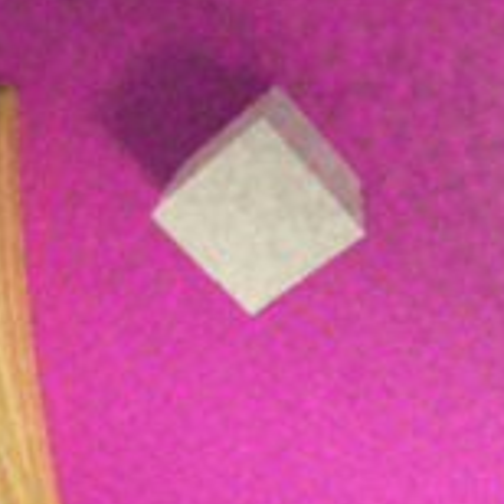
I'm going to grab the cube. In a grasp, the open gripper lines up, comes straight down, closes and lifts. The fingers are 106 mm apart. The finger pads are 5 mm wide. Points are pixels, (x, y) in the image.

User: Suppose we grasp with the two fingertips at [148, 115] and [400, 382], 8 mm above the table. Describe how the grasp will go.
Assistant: It slips out as the fingers close.
